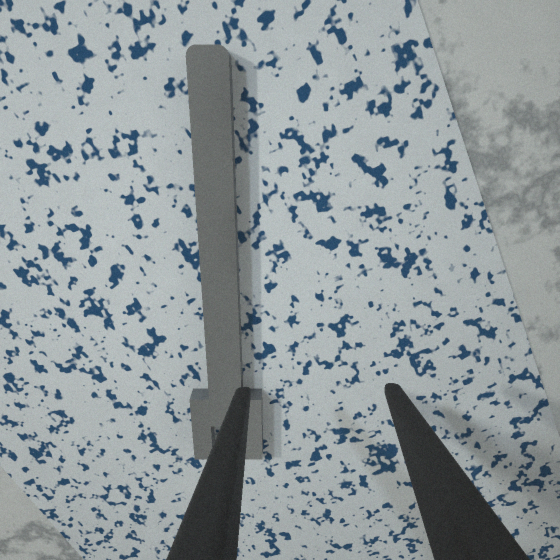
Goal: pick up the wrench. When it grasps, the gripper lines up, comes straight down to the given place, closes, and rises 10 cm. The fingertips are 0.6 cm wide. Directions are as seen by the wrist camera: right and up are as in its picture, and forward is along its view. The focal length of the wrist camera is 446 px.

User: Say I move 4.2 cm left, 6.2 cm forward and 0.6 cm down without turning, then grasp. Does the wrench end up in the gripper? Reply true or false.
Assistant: true
